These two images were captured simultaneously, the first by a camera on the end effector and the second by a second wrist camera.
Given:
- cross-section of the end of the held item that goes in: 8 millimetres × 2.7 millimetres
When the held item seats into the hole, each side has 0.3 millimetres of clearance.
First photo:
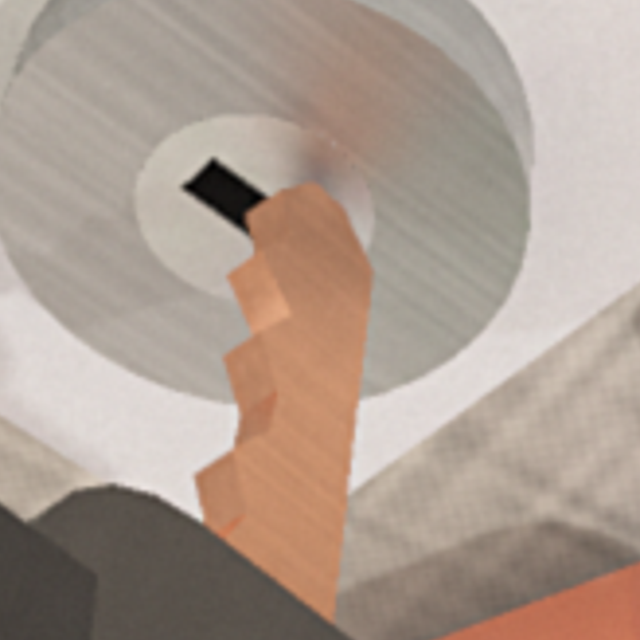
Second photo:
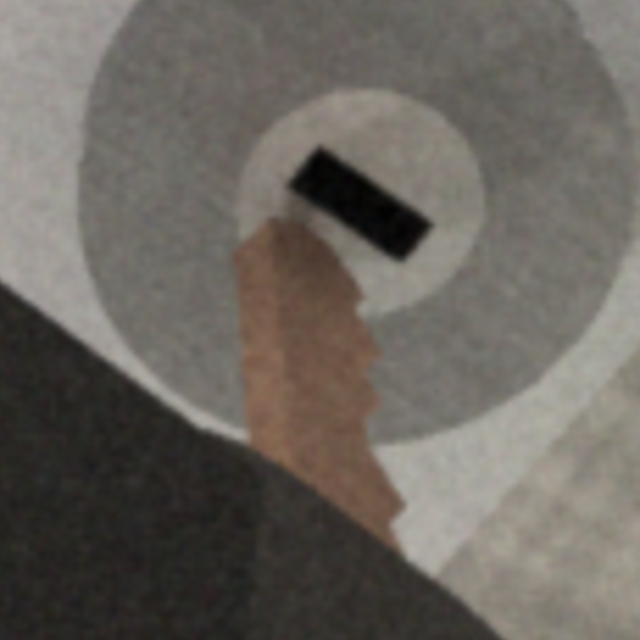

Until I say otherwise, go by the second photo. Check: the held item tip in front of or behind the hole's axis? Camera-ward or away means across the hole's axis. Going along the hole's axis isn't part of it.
Behind
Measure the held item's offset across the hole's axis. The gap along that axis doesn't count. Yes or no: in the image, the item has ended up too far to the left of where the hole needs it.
Yes
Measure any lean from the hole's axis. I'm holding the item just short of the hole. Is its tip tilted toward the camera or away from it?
Toward the camera.
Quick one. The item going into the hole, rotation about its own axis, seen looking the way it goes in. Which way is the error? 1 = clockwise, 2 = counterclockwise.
1
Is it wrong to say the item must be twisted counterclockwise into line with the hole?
No
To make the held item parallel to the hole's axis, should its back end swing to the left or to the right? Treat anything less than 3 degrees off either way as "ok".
ok
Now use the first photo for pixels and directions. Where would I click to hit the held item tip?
(312, 206)
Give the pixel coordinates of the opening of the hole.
(253, 212)
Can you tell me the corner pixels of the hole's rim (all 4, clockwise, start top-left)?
(179, 187), (213, 155), (327, 237), (292, 267)
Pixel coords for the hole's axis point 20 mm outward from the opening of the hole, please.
(203, 465)
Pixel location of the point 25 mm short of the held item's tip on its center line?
(259, 533)
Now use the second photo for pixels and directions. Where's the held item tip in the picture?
(301, 251)
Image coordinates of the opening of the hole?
(360, 205)
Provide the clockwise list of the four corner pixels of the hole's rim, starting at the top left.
(318, 143), (436, 223), (401, 265), (283, 186)
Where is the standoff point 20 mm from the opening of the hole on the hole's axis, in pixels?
(401, 380)
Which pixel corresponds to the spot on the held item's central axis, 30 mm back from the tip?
(346, 577)
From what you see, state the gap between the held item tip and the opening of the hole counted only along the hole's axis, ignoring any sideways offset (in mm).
1.5 mm
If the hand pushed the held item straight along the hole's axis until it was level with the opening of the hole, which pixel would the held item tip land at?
(299, 239)
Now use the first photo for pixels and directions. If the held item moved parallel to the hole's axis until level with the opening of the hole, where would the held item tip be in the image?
(314, 190)
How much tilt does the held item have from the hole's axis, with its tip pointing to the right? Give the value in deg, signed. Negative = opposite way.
0.0
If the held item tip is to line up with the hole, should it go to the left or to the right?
Left
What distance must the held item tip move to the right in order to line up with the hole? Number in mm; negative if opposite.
-3.2
